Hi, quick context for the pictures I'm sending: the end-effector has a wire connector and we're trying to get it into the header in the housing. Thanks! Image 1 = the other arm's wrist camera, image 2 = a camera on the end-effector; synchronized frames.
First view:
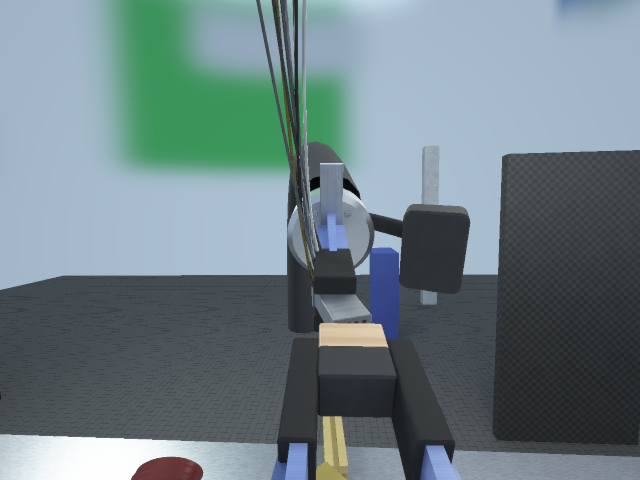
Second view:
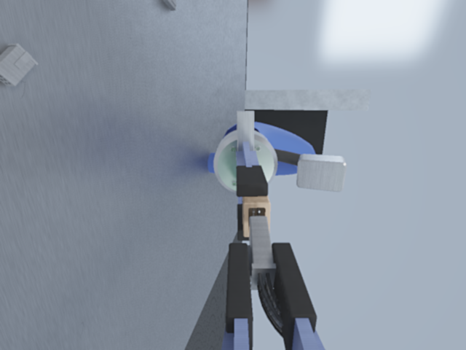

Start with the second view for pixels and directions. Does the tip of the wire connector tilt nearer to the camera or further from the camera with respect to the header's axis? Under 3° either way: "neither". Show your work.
If it were straight, the wire connector would be seen about 33° from end-on
It's seen about 50° from end-on
Its tail end leans 50 - 33 = 17° further from the camera, so its tip points nearer to the camera
=> nearer
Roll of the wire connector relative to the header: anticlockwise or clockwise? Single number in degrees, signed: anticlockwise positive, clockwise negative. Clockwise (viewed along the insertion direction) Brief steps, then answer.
Across its tip, its midline runs from (249, 226) to (266, 226)
Matched to the header, that would run from (249, 226) to (266, 226)
So it's rolled about 0°
=> 0
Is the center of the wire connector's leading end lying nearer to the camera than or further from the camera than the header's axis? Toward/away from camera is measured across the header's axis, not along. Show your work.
The second view: tip at (257, 226), header at (256, 220)
The first view: tip at (352, 327), header at (349, 340)
Let g be the gap along the axis, d the offset away from the second view's camera, and s the offset to the right in the second view
s ≈ 0.0 mm
In the second view it looks 2.8 mm out along the axis: 0.52 g + 0.85 d = 2.8
In the first view it looks 1.6 mm across the axis (right is positive): -0.96 d + 0.29 s = 1.6
Solving: g = 8.1 mm, d = -1.7 mm
=> nearer
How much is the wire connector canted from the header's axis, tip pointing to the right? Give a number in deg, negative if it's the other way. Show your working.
Tip at (257, 226)
20 mm back along its center line: (261, 263)
If it were straight, that would be at (262, 253)
The difference has a component of 2.5 px to the left
At about 2.39 px/mm, that's 2.5 / 2.39 = 1.0 mm
Its tail end leans asin(1.0 / 20) = 3° that way, so its tip points to the right
=> 3
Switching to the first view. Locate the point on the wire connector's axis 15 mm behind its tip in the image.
(338, 306)
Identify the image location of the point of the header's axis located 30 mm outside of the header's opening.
(344, 296)
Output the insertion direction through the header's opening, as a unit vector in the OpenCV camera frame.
[-0.02, 0.32, -0.95]
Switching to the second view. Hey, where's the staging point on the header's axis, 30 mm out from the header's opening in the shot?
(263, 259)
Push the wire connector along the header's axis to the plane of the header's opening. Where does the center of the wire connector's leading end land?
(256, 218)
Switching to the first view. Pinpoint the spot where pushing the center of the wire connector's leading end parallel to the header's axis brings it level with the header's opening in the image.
(354, 341)
